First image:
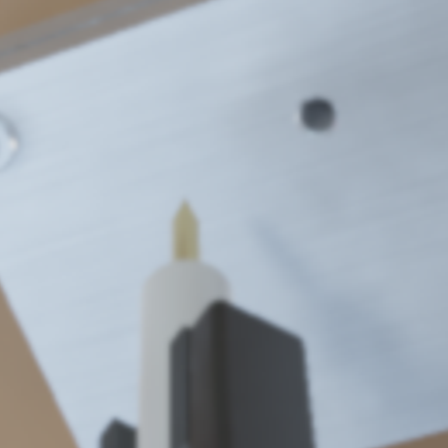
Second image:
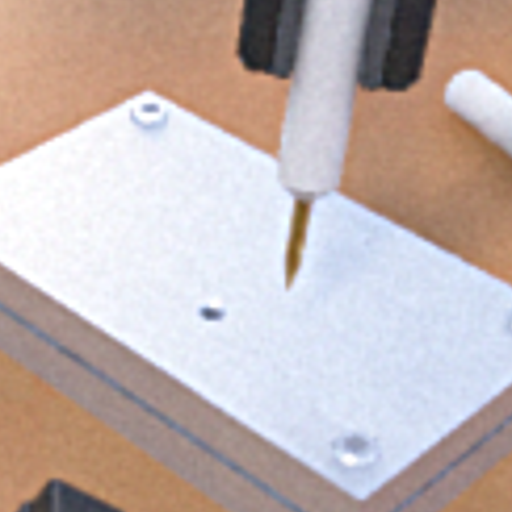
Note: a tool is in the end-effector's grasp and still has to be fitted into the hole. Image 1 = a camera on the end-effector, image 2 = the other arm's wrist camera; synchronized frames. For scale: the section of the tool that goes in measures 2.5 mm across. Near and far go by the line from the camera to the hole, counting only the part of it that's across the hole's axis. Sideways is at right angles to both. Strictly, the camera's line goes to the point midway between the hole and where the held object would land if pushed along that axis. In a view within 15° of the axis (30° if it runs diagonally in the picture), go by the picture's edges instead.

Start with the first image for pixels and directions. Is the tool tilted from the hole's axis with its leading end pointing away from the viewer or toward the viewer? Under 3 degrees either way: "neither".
Toward

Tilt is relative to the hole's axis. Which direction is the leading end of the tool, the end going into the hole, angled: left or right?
left

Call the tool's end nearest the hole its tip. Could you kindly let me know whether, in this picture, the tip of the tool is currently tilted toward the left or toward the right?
The tip is tilted toward the left.

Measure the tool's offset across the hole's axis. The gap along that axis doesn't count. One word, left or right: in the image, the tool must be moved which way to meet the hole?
right

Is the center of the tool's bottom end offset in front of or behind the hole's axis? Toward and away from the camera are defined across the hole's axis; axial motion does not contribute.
Behind

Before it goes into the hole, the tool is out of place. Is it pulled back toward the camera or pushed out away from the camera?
Pushed out
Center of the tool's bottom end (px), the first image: (184, 200)
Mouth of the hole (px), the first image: (317, 117)
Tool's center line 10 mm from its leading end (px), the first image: (186, 265)
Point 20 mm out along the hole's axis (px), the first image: (284, 204)
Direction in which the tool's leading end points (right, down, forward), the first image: [-0.02, -0.54, 0.84]
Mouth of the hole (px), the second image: (211, 310)
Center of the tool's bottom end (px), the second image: (287, 290)
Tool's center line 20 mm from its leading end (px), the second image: (314, 140)
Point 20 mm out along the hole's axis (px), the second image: (225, 188)
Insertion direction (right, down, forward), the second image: [-0.01, 0.73, 0.68]
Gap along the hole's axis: 9.9 mm
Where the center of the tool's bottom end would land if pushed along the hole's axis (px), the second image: (278, 349)
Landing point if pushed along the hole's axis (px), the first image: (205, 158)

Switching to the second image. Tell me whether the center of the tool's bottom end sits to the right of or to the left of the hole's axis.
Right

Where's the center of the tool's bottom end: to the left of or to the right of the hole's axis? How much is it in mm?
9.4 mm right
